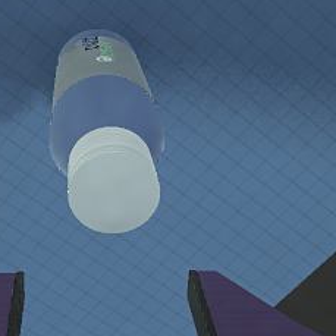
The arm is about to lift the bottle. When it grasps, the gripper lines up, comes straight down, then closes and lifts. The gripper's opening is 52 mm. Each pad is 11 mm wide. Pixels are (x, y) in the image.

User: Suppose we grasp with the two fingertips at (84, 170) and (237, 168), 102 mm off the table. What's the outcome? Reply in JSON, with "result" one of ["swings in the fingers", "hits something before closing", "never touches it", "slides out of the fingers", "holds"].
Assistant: {"result": "hits something before closing"}
